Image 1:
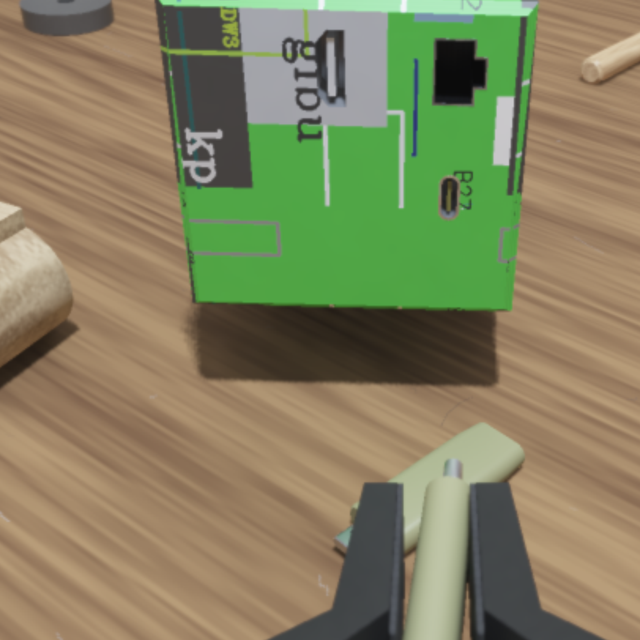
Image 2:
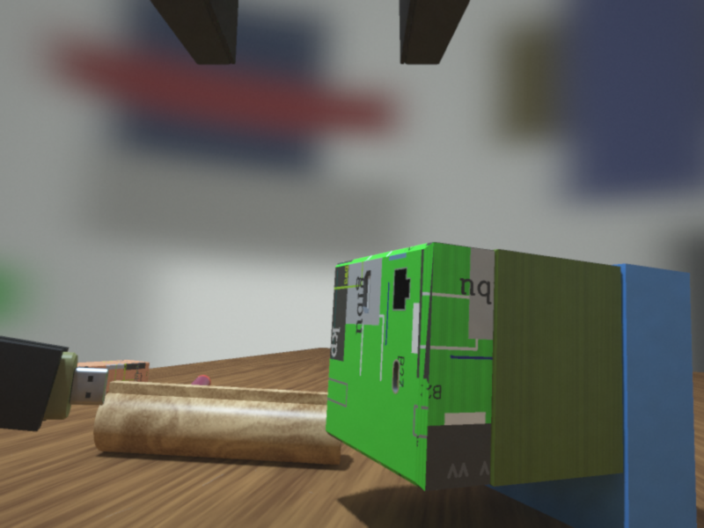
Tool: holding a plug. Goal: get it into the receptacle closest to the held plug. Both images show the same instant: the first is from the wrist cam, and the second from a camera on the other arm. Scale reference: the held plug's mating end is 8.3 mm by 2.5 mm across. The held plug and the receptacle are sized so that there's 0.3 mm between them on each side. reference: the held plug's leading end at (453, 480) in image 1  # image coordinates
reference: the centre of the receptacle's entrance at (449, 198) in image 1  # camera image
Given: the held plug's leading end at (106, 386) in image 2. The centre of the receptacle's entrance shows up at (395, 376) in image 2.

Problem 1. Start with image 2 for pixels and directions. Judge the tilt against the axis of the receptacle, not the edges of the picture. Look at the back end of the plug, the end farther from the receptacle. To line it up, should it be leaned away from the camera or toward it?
Toward it
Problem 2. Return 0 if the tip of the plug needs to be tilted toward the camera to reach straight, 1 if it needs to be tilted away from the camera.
1
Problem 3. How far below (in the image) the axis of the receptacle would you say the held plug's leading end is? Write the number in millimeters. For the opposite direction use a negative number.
+3
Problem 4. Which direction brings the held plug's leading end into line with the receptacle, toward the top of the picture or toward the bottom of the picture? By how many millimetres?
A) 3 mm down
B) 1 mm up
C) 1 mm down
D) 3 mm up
D
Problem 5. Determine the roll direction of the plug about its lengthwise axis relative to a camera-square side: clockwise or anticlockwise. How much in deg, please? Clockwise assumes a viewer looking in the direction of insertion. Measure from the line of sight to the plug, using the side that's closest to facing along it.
5.9 degrees clockwise
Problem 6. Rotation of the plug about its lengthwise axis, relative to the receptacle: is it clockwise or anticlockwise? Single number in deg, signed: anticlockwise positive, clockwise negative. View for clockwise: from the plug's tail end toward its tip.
+1.7
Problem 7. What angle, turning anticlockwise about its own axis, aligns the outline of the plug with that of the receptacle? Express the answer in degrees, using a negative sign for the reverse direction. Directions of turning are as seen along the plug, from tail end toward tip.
-1.7
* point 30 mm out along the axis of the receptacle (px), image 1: (450, 279)
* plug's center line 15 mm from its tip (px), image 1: (443, 560)
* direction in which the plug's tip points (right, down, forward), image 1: [0.10, -0.55, 0.83]
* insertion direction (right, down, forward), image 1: [0.00, -0.57, 0.82]
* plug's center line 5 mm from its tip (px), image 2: (82, 386)
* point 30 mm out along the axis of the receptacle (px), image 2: (299, 375)
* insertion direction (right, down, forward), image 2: [0.90, 0.10, 0.41]
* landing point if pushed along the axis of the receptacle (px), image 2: (395, 386)
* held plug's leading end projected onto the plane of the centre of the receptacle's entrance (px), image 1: (448, 211)
